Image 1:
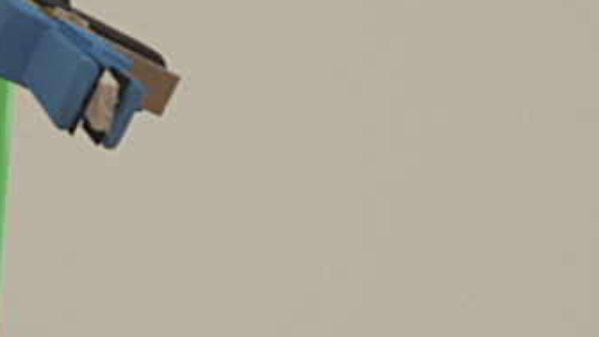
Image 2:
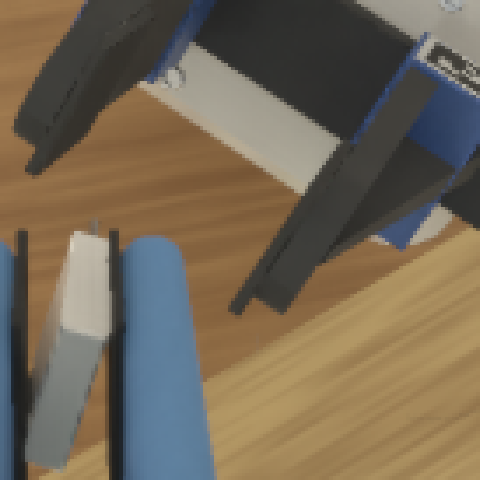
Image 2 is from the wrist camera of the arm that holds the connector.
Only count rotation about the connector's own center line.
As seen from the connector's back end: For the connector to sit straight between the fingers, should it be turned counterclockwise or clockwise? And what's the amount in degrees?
counterclockwise, 17 deg

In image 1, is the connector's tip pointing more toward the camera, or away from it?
toward

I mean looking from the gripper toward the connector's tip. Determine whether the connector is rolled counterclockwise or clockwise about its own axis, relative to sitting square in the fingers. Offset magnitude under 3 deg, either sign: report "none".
clockwise

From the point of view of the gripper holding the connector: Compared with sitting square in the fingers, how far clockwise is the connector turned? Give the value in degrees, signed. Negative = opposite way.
17
